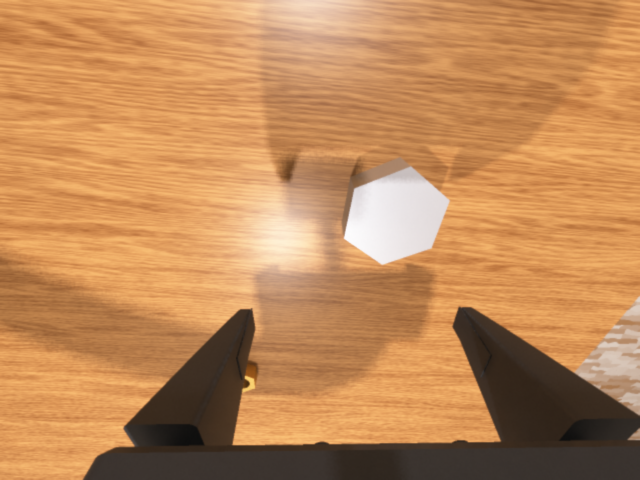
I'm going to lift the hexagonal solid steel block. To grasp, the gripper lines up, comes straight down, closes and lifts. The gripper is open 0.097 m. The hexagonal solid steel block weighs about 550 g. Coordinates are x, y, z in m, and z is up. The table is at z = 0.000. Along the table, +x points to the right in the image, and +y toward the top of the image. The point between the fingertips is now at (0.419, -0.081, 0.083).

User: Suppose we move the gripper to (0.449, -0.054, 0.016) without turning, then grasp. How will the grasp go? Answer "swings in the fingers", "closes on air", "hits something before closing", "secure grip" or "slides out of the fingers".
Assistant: secure grip
